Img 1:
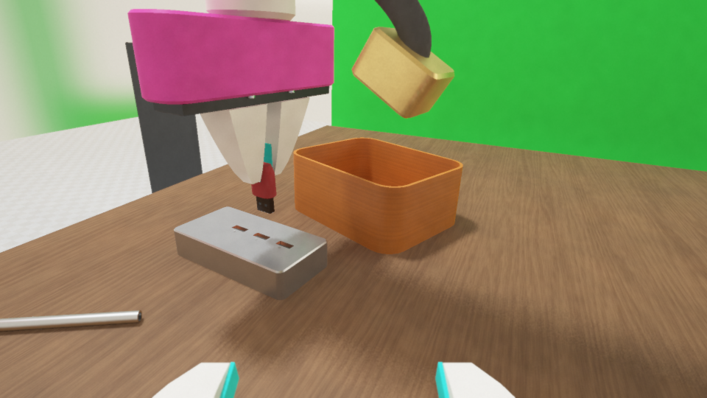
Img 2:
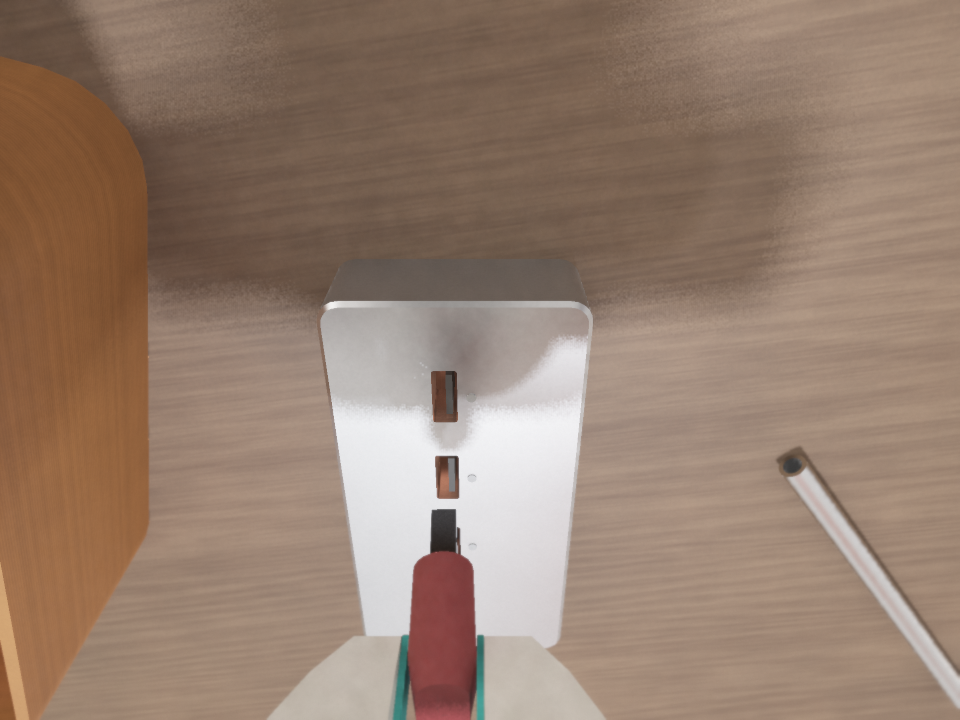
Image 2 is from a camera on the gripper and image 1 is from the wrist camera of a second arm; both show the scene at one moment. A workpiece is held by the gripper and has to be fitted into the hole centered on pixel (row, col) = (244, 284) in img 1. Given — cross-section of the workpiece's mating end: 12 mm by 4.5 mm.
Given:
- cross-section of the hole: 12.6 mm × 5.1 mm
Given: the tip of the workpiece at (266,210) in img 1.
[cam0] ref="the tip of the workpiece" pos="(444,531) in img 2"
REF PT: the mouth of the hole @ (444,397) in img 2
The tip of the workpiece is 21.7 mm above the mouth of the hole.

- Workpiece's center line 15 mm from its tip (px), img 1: (264,190)
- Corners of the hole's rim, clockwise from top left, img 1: (275,243), (280,240), (294,245), (289,248)
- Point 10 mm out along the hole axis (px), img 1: (284,231)
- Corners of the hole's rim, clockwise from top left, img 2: (430,370), (456,370), (457,422), (433,422)
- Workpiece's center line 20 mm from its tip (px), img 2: (443,626)
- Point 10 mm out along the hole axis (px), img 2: (442,427)
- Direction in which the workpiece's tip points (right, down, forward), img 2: [-0.04, -0.53, 0.85]
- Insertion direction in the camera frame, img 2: [0.00, -0.53, 0.85]
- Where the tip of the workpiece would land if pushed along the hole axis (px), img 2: (449,455)
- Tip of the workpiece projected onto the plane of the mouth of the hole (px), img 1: (267,239)
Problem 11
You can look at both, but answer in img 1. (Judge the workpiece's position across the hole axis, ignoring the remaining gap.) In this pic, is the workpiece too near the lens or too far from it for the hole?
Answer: Too far
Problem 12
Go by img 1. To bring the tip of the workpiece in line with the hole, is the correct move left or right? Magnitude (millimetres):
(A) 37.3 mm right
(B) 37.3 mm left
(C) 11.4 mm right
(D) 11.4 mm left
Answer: C
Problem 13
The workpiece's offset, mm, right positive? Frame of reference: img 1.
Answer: -11.4 mm
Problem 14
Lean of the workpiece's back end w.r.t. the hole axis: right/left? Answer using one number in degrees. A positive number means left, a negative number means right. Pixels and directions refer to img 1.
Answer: +2
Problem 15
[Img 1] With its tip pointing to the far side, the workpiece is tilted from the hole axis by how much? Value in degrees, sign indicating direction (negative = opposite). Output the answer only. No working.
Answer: +1
